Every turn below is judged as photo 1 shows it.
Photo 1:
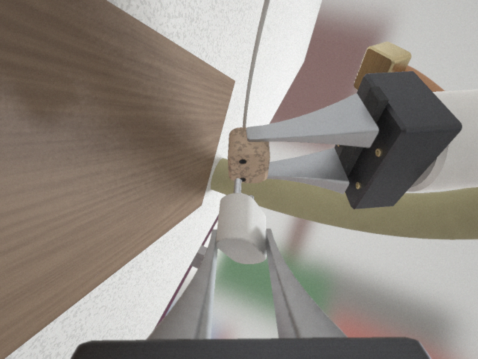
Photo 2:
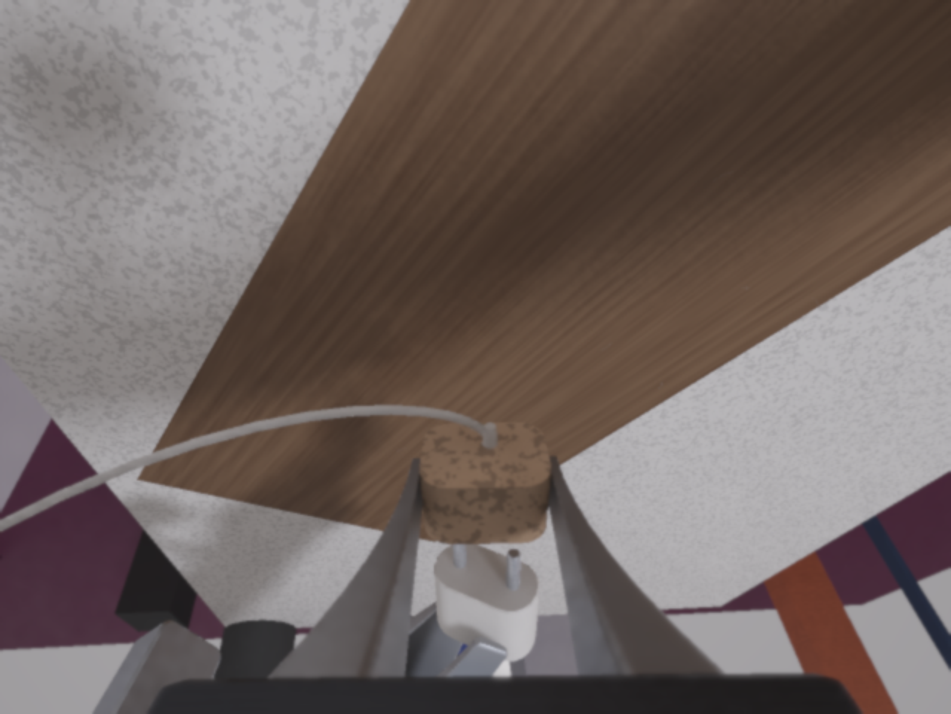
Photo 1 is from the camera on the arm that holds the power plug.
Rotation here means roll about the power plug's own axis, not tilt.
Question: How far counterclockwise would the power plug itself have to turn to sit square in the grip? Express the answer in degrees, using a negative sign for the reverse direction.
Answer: -26

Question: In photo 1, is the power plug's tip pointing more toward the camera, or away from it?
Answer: away

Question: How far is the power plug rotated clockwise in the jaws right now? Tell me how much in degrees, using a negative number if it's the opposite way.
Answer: -26
